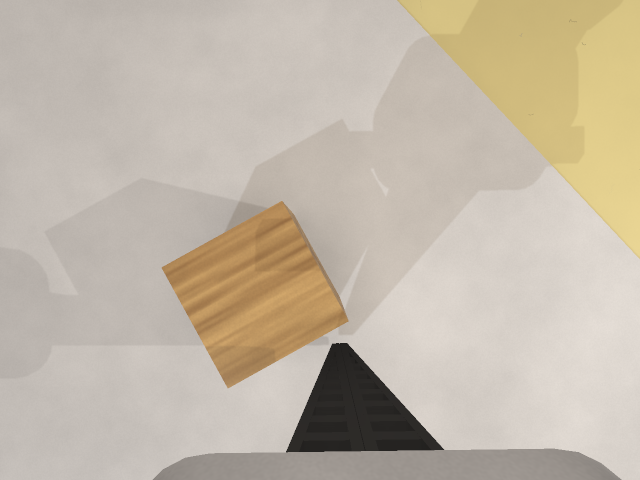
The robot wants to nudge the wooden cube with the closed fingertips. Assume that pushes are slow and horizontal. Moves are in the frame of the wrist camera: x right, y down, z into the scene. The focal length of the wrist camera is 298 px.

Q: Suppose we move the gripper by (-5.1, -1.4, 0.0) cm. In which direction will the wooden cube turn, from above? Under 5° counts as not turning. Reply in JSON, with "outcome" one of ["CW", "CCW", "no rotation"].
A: {"outcome": "CW"}

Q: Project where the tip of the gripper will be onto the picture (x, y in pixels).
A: (242, 320)

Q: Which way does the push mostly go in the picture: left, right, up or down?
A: left

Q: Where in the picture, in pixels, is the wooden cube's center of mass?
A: (267, 284)

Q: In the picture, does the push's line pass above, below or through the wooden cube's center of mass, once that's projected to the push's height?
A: Below it

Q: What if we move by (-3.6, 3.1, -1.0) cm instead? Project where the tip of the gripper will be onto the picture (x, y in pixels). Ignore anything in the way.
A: (269, 417)
